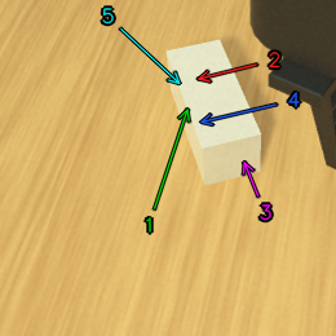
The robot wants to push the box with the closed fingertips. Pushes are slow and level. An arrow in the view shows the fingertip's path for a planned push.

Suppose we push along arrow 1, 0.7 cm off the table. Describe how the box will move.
It slides, and turns clockwise by about 15° (seen from above).
